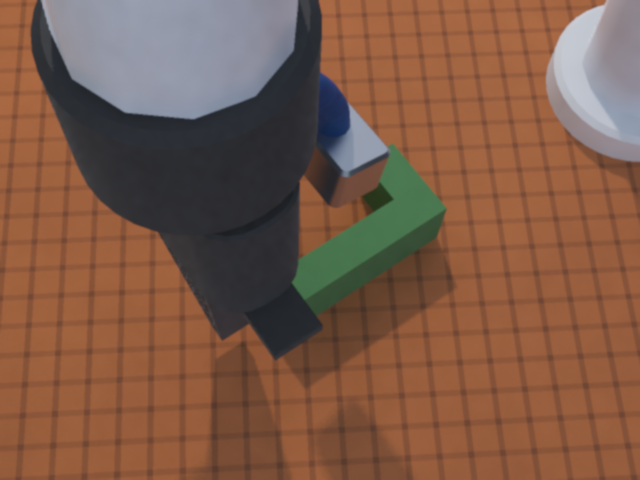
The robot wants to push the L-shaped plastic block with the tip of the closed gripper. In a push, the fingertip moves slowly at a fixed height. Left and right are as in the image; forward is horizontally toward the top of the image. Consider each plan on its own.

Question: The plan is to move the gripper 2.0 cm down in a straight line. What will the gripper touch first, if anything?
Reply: The table

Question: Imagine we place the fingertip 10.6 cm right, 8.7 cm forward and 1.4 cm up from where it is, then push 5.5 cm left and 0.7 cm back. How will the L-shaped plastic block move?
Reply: It slides, and turns counterclockwise by about 35° (seen from above).

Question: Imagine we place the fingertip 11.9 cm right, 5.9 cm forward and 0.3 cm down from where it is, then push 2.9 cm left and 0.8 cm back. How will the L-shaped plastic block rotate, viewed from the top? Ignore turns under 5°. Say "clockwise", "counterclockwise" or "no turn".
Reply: no turn
